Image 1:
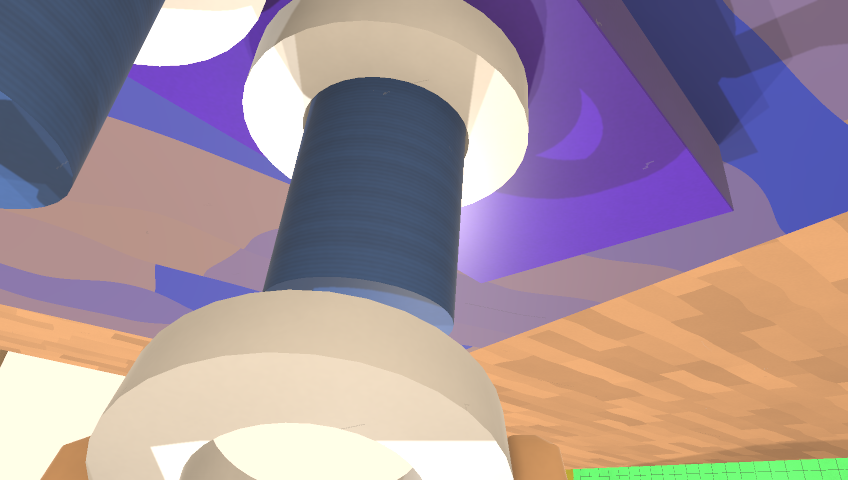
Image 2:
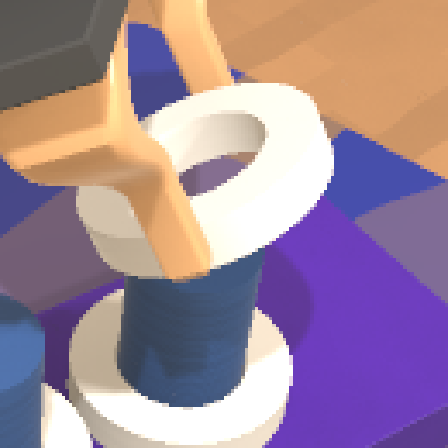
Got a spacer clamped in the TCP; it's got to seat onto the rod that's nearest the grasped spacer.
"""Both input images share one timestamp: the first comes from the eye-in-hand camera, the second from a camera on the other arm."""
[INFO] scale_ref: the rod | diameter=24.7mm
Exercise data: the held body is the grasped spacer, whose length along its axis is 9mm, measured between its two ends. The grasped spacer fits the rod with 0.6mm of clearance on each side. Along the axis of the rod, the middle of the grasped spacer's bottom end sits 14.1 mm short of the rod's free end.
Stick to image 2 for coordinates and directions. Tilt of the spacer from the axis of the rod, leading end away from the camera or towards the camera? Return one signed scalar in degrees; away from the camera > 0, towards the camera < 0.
-6
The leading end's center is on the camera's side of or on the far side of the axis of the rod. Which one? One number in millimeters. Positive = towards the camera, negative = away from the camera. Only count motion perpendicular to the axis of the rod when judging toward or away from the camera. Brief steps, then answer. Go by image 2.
Image 2: leading end at (212, 196), rod at (196, 245)
Image 1: leading end at (319, 433), rod at (357, 318)
Let g be the gap along the axis, d the offset away from image 2's camera, and s the offset to the right in image 2
s ≈ 1.5 mm
In image 2 it looks 8.7 mm out along the axis: 0.74 g + 0.67 d = 8.7
In image 1 it looks -2.4 mm across the axis (right is positive): 0.98 d + 0.18 s = -2.4
Solving: g = 14.2 mm, d = -2.7 mm
So: 2.7
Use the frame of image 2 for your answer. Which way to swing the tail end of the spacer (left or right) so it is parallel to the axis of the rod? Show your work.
Leading end at (212, 196)
10 mm back along its center line: (191, 150)
If it were straight, that would be at (218, 151)
The difference has a component of 27.7 px left
At about 5.97 px/mm, that's 27.7 / 5.97 = 4.6 mm
Its tail end leans asin(4.6 / 10) = 27° that way, so its leading end points right
So: Right
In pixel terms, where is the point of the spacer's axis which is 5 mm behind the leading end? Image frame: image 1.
(311, 471)
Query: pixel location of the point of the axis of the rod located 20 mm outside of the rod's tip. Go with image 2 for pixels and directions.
(208, 159)
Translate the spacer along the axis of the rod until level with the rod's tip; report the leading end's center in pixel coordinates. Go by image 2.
(203, 256)
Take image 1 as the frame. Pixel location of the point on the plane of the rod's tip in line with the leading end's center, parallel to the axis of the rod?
(338, 321)
